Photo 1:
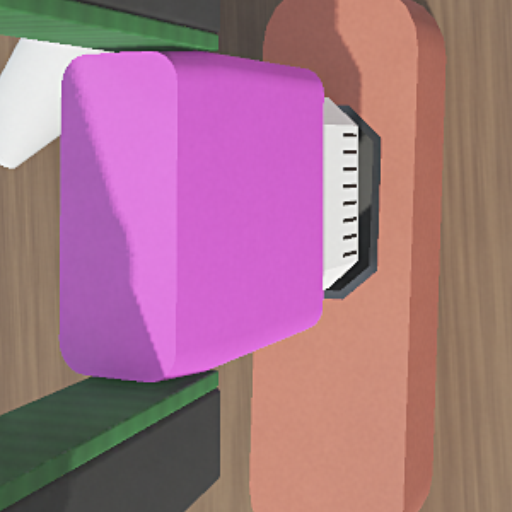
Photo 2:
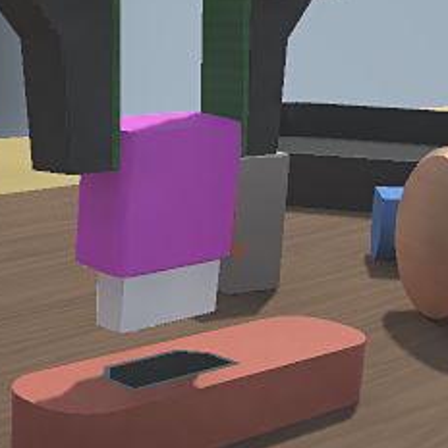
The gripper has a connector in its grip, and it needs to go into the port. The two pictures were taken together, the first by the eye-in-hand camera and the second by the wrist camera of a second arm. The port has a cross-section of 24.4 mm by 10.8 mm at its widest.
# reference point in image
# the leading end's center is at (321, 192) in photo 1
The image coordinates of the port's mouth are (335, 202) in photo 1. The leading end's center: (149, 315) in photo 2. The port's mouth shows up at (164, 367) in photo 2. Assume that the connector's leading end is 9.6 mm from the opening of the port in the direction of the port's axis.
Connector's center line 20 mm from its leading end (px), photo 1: (224, 203)
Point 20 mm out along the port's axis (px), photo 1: (259, 215)
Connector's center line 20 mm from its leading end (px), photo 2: (158, 207)
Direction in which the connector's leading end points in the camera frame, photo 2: [-0.07, 0.94, 0.33]
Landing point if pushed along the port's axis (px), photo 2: (146, 365)
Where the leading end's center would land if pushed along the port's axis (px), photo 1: (353, 188)

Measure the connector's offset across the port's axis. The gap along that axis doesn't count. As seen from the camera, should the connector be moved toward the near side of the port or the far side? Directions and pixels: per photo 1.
far

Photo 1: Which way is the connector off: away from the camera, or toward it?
toward

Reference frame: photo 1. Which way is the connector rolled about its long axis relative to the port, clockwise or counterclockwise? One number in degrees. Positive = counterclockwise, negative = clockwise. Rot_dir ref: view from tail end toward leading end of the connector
2

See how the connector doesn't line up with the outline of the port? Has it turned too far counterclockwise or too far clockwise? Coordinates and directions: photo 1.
counterclockwise

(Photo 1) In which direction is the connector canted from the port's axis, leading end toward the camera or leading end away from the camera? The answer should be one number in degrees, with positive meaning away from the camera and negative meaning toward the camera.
-3

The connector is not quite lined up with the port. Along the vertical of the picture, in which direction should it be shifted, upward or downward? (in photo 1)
Downward

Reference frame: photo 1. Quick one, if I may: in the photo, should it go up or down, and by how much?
Down, 1.5 mm

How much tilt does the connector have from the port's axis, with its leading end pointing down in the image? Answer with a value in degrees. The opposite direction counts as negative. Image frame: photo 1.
1

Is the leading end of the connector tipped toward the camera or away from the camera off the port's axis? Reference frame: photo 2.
Away

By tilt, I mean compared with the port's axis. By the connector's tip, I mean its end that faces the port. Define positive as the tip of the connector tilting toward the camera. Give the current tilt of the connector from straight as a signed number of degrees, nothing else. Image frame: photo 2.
-3
